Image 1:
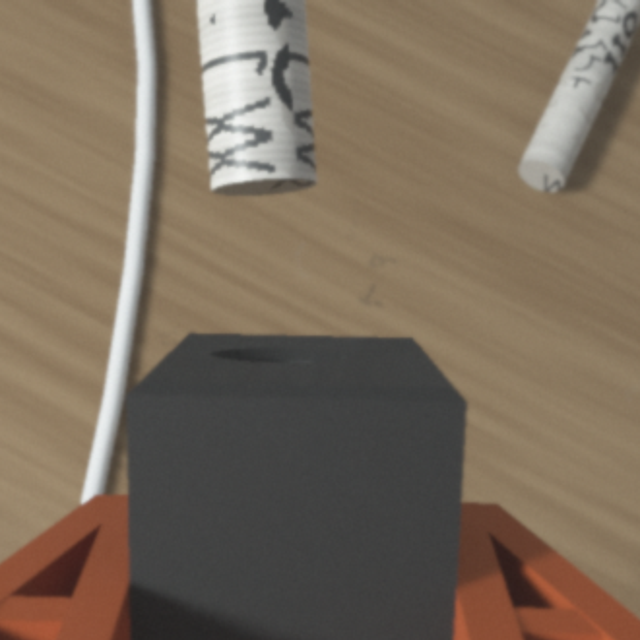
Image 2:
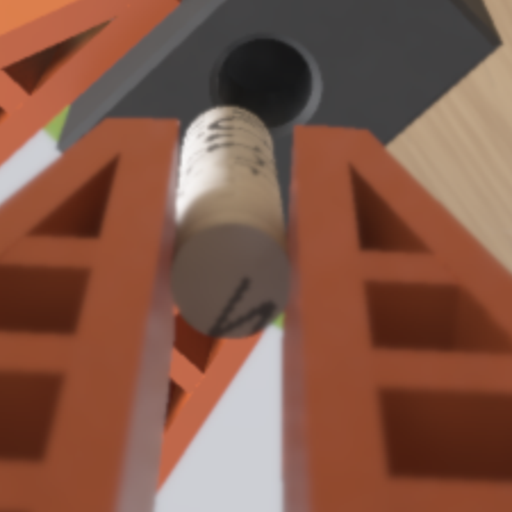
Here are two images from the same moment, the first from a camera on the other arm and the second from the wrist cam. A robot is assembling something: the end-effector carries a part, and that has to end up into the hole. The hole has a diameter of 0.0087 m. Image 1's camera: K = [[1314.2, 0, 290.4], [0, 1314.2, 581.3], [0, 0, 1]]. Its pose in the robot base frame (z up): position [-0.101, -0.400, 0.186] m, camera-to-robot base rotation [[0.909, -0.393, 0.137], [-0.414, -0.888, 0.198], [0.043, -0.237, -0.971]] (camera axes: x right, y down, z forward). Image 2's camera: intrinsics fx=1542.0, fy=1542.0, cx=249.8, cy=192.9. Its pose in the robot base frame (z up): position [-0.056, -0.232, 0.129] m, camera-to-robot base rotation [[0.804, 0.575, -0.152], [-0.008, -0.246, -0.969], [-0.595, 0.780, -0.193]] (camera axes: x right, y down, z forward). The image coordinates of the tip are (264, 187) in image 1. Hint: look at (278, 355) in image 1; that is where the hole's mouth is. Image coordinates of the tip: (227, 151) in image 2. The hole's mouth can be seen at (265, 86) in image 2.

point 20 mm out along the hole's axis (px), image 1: (283, 72)
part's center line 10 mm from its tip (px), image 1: (253, 39)
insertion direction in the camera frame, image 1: [-0.02, 0.96, 0.27]
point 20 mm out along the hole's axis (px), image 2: (265, 170)
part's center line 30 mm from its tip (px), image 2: (230, 253)
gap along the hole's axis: 12.1 mm
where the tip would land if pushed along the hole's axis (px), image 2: (230, 102)
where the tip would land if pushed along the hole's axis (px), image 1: (261, 359)

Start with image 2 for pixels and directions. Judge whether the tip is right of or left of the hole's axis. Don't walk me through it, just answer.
left

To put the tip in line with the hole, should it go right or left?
right

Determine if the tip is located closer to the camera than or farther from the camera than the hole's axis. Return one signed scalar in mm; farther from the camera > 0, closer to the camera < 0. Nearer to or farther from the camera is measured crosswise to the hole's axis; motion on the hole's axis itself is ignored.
1.6

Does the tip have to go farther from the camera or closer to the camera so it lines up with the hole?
closer

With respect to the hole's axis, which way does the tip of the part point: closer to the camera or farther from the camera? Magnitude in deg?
farther, 9°

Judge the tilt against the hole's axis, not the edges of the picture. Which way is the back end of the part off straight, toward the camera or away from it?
Toward the camera, by 9°.

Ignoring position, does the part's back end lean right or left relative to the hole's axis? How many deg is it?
right, 1°
